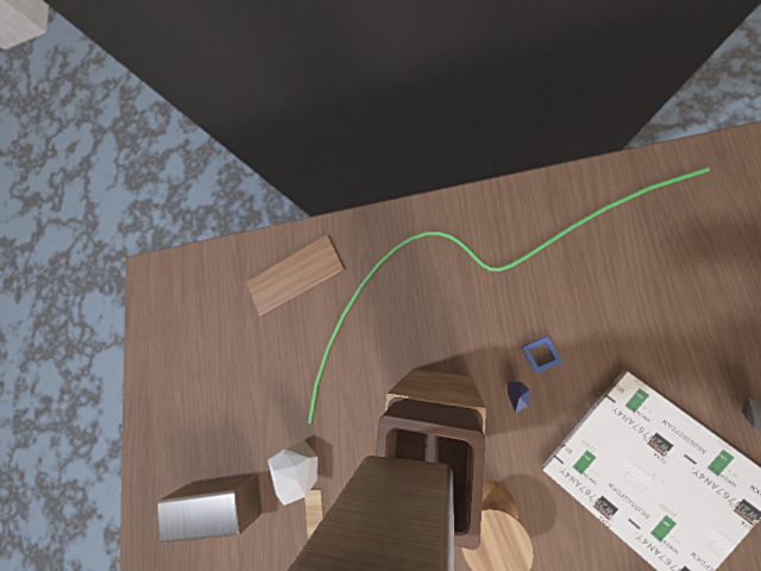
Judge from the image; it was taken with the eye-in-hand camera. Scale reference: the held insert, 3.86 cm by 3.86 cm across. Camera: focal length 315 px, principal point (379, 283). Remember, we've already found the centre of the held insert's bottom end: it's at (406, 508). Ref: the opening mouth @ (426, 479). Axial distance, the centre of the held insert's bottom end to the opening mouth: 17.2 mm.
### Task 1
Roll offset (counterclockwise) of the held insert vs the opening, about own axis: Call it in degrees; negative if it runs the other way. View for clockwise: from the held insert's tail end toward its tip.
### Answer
5
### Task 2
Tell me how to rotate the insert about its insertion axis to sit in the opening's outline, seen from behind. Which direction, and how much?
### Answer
Clockwise, 5 degrees
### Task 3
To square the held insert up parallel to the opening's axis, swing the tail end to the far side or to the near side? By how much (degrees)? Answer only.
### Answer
0 deg
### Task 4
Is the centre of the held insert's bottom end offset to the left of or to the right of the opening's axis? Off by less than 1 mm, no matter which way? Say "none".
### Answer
Left
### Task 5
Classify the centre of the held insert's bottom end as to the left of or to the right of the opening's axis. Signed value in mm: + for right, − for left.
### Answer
-5.8
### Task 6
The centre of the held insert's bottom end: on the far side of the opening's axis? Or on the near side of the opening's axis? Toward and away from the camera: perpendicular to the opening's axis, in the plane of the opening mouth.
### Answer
Far side
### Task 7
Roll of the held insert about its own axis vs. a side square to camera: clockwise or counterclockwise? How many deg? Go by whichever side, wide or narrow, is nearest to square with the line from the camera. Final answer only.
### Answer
Counterclockwise, 15 deg
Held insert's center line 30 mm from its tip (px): (393, 558)
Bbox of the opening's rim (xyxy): [381, 427, 472, 535]
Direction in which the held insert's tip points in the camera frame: [0.22, 0.15, 0.96]
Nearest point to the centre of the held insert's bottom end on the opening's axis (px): (423, 498)
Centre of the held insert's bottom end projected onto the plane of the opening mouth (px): (411, 488)
